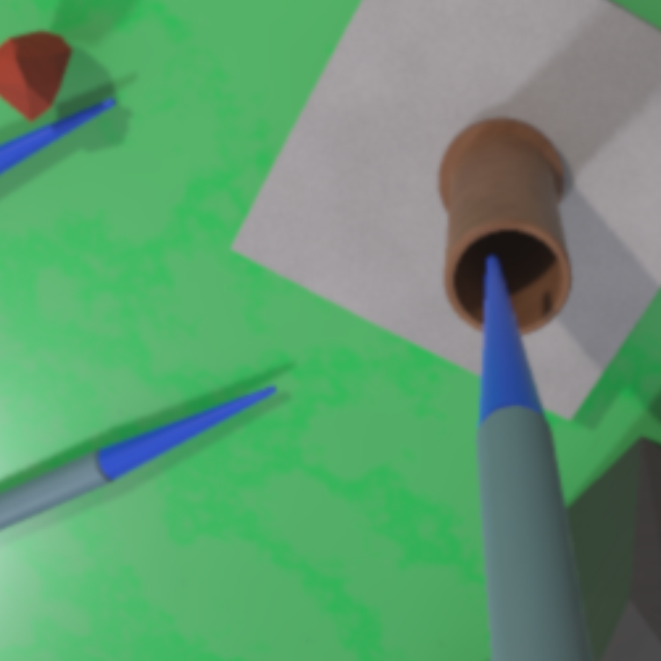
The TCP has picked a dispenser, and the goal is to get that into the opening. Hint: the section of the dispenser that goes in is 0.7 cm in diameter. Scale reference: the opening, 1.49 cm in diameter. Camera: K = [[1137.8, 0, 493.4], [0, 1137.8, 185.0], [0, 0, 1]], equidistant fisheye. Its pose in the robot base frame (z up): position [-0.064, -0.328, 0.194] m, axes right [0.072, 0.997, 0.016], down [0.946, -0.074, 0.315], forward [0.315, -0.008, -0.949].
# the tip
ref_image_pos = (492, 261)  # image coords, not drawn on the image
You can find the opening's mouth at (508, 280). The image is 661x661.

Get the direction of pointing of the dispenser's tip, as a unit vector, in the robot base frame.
[-0.04, -0.03, -1.00]
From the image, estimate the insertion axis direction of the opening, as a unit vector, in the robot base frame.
[0.00, 0.00, -1.00]
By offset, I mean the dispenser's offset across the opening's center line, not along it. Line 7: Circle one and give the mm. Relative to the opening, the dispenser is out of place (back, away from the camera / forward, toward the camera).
Forward, toward the camera, 4.6 mm
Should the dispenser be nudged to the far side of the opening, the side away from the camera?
Yes
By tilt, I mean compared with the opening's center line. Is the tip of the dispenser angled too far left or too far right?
Too far left
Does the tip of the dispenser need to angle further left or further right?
Further right
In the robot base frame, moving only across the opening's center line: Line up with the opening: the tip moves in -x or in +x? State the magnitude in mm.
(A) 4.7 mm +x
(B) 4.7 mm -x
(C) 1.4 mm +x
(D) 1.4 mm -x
A
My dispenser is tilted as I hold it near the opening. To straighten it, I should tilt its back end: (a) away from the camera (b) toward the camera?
b
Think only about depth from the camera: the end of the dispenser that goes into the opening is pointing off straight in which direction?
Toward the camera
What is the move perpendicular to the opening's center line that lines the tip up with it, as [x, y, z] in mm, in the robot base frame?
[4.7, 1.8, 0.0]
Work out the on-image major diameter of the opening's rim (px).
110 px
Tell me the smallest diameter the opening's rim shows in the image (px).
100 px
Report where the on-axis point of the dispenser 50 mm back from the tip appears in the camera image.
(520, 486)
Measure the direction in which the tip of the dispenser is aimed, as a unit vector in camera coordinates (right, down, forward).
[-0.05, -0.35, 0.94]
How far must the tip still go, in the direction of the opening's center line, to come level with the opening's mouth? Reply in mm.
4.3 mm
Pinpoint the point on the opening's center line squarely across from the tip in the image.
(509, 293)
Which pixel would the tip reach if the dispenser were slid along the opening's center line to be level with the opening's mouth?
(492, 249)
